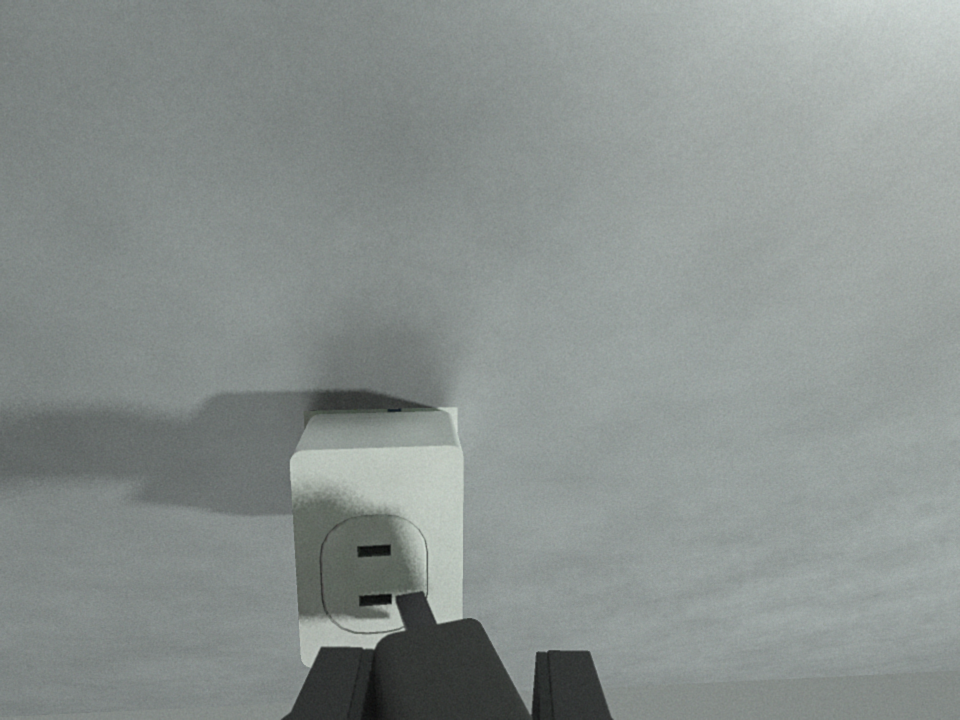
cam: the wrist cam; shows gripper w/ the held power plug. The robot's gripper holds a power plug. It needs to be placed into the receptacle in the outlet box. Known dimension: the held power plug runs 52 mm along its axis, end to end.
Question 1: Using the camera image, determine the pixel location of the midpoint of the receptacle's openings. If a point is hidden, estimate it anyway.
[374, 575]
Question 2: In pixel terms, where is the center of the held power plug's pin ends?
[409, 620]
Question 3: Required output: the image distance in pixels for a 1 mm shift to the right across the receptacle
4.4
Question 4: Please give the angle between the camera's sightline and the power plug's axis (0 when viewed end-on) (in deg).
35.9
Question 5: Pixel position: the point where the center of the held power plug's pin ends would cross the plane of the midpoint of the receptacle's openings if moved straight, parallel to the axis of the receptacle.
[409, 599]
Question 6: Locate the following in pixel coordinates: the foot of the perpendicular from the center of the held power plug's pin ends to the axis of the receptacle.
[373, 595]
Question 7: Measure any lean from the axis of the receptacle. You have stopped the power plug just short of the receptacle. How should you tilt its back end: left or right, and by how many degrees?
Left, 11.2°
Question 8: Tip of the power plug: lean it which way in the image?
Right
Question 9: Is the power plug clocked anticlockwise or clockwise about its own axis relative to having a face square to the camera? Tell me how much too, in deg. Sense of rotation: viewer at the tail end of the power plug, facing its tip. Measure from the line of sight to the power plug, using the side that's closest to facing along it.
16.2° clockwise
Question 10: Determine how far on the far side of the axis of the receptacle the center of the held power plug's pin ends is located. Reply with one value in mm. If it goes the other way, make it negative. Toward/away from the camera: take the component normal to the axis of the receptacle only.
6
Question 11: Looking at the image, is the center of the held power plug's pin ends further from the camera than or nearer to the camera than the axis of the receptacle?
Further
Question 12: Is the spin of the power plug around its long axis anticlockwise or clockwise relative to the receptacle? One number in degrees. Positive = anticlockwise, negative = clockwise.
0.0
